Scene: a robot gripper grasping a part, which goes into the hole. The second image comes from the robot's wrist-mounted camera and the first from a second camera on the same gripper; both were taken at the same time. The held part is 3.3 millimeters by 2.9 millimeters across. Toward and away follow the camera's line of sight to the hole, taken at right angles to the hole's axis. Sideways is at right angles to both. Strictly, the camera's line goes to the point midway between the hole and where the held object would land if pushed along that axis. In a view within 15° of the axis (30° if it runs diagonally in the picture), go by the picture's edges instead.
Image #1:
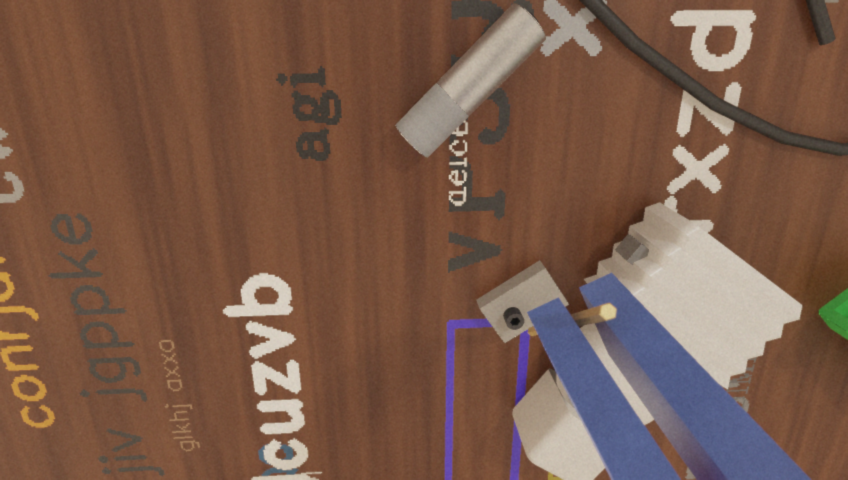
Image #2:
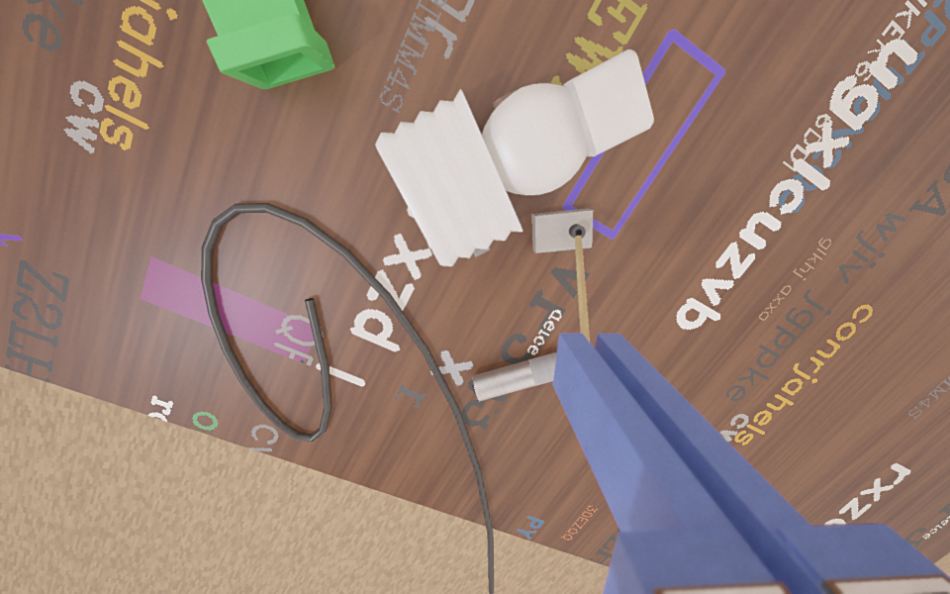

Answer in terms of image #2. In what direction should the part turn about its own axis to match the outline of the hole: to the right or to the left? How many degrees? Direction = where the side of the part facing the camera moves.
Hard to tell from this view: somewhere between 10° left and 19° right. I'd look again from closer, or from another side.

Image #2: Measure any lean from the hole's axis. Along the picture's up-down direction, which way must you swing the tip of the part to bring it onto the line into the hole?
Downward

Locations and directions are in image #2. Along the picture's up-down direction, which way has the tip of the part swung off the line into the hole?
Upward

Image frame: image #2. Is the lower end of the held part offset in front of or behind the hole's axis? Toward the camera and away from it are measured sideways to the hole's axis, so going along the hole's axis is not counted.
in front

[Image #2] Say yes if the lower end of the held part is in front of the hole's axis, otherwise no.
yes
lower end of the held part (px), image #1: (532, 331)
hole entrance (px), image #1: (515, 321)
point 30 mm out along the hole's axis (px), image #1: (539, 373)
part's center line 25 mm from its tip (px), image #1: (546, 327)
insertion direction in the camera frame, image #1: [-0.07, -0.35, 0.93]
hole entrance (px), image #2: (578, 232)
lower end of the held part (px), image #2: (578, 237)
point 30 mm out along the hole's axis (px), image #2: (605, 246)
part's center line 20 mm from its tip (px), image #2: (580, 272)
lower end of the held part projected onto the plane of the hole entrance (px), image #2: (570, 233)
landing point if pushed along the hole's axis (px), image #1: (524, 316)

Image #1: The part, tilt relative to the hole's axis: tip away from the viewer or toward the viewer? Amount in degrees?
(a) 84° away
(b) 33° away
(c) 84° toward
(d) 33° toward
b
